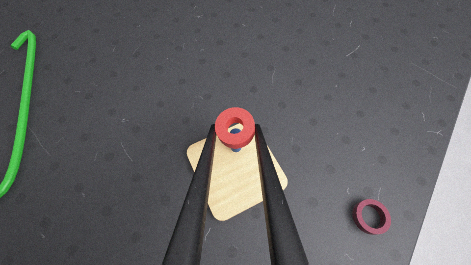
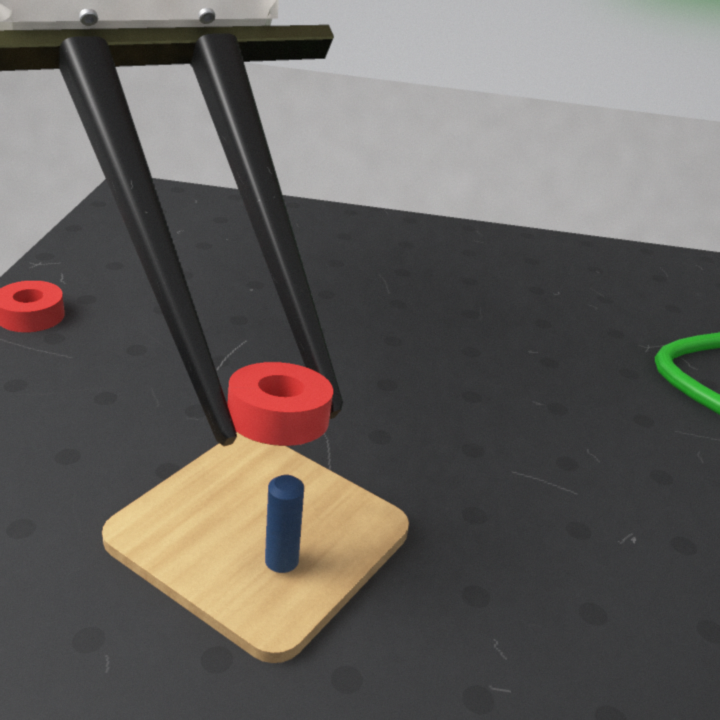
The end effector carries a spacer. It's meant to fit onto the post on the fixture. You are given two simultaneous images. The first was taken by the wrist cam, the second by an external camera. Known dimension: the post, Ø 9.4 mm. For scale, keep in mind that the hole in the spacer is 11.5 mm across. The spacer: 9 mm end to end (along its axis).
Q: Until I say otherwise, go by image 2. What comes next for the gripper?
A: Swing the spacer's upper end 3° to the left and 7° toward the viewer, pivoting on its leading end. Move the spacer 3.1 mm to the right and 5.4 mm toward the viewer. Then guide it straight on.
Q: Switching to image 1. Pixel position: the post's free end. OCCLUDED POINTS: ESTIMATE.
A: [235, 132]
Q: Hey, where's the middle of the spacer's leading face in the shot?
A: [236, 130]
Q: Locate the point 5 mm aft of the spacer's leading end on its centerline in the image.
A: [235, 128]
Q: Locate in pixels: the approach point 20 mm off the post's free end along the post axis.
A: [235, 119]
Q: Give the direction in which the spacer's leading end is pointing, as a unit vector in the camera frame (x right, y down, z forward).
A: [0.11, 0.35, 0.93]
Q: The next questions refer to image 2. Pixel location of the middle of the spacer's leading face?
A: [278, 419]
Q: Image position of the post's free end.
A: [286, 482]
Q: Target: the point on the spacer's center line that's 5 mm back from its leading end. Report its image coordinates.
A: [279, 401]
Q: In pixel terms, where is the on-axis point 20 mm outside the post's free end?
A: [290, 420]
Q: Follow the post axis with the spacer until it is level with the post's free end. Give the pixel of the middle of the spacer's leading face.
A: [275, 468]
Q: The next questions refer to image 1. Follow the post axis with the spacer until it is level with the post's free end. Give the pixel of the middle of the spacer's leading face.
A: [236, 140]
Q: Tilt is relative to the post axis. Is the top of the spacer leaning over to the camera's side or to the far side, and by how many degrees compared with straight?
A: To the camera's side, 5 degrees.
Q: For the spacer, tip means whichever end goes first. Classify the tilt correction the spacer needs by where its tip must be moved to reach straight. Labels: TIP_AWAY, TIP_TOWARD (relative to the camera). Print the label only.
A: TIP_TOWARD
